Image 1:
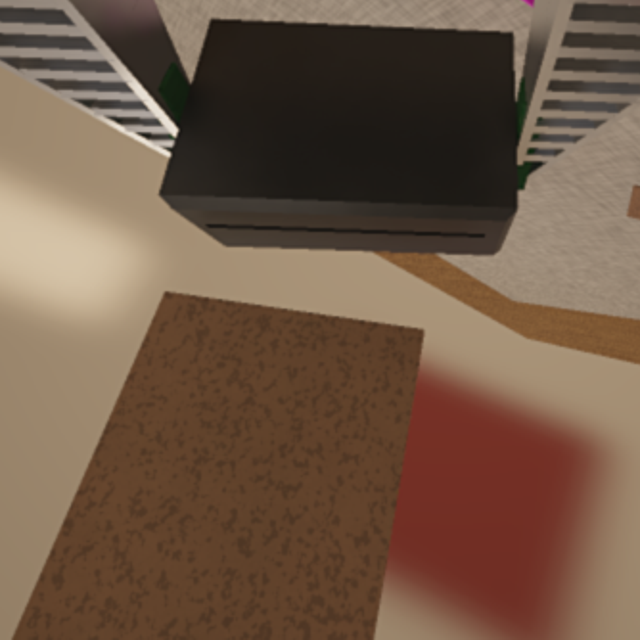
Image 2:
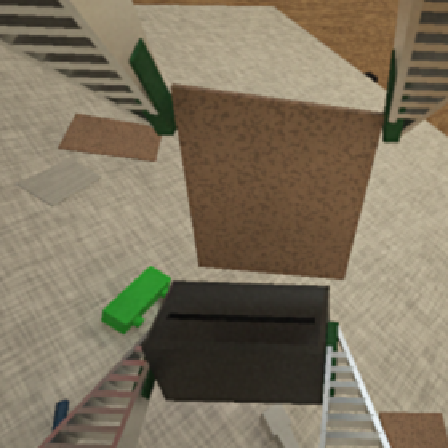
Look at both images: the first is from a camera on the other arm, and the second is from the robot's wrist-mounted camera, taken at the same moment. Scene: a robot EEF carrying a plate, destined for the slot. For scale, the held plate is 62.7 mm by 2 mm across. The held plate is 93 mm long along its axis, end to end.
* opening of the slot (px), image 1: (346, 230)
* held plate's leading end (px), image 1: (294, 310)
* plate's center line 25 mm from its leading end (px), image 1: (259, 427)
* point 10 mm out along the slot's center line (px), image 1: (340, 274)
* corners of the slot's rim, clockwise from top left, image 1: (203, 223), (485, 233), (484, 237), (208, 227)
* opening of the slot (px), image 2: (241, 318)
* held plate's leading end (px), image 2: (273, 271)
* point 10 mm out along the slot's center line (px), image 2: (239, 304)
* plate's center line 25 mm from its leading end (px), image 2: (274, 237)
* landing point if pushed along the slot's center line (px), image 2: (275, 294)
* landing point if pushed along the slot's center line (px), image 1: (304, 243)
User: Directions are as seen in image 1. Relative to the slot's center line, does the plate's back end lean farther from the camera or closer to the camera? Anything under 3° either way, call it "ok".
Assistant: closer
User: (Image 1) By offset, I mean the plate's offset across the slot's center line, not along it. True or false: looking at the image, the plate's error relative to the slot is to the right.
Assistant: False
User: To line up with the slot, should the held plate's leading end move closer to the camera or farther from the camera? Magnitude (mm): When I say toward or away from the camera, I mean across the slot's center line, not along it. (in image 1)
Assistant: 14.7 mm closer
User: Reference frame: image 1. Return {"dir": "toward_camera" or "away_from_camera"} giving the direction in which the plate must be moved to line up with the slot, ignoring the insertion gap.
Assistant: {"dir": "toward_camera"}
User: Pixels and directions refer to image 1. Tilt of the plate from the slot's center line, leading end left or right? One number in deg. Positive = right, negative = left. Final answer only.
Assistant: +8
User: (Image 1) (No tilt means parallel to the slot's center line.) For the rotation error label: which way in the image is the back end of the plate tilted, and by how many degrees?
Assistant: Left, 8°
